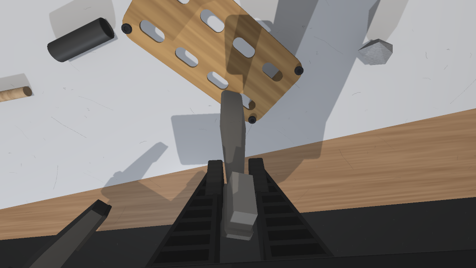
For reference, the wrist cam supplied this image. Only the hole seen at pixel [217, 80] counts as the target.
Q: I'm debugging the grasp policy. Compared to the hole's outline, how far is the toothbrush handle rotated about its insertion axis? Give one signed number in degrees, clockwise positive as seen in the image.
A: -24°

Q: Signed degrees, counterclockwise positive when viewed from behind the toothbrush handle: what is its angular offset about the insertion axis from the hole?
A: +24

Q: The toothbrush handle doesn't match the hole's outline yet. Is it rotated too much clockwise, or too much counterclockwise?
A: It's rotated too much counterclockwise.

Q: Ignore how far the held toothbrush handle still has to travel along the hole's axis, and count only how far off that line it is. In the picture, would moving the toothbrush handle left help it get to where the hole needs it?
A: Yes

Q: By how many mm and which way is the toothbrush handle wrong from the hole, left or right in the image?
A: 11 mm right

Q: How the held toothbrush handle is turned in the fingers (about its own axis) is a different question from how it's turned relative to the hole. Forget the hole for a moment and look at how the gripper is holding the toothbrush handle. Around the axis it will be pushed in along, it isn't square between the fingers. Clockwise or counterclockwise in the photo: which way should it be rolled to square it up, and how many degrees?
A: counterclockwise, 17 degrees

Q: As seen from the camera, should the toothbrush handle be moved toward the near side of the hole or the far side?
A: near
